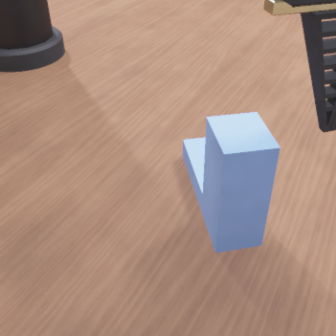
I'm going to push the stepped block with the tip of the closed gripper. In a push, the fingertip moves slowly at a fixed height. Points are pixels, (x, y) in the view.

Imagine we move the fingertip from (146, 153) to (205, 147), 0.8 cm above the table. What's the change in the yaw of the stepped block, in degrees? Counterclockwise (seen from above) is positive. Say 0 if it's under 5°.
-18
